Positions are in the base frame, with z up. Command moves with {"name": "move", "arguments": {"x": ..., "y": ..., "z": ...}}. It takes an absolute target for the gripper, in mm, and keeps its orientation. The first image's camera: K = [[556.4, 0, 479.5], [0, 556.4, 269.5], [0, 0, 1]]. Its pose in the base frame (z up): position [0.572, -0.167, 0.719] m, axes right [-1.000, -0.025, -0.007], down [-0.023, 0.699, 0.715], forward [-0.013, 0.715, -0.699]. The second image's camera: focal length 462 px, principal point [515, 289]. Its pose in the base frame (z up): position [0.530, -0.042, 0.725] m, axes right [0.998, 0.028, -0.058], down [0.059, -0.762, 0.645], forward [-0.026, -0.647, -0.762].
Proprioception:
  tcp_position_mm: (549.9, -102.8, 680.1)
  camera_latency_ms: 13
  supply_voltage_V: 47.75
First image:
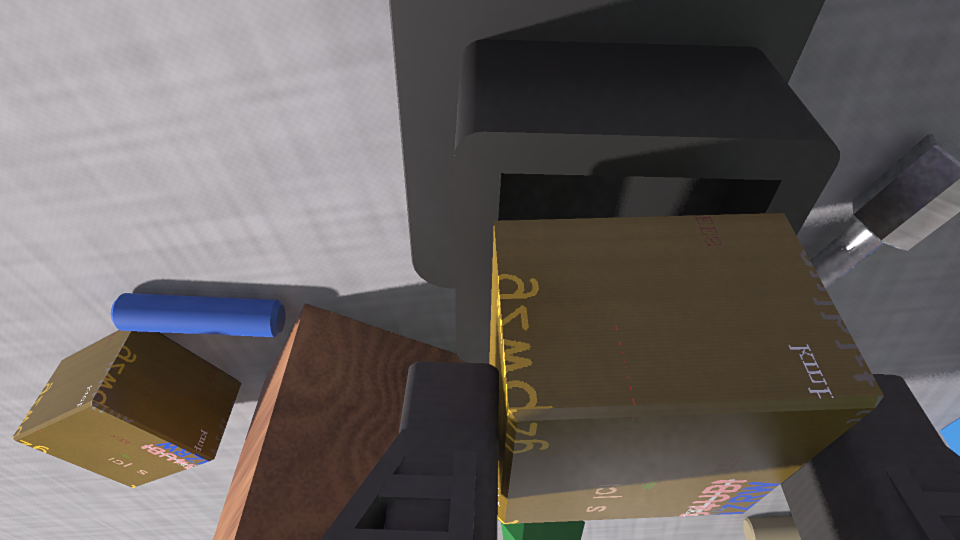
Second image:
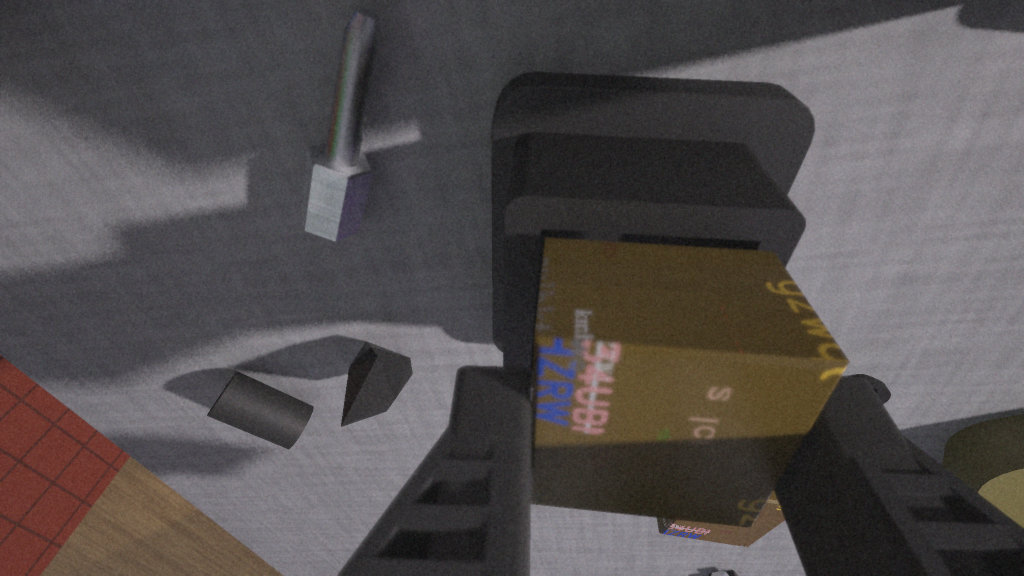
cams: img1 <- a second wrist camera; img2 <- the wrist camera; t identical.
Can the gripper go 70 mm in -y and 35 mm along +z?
{"name": "move", "arguments": {"x": 549.9, "y": -172.8, "z": 715.1}}
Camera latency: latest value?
13 ms
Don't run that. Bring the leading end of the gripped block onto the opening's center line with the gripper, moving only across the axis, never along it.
{"name": "move", "arguments": {"x": 549.0, "y": -103.6, "z": 680.1}}
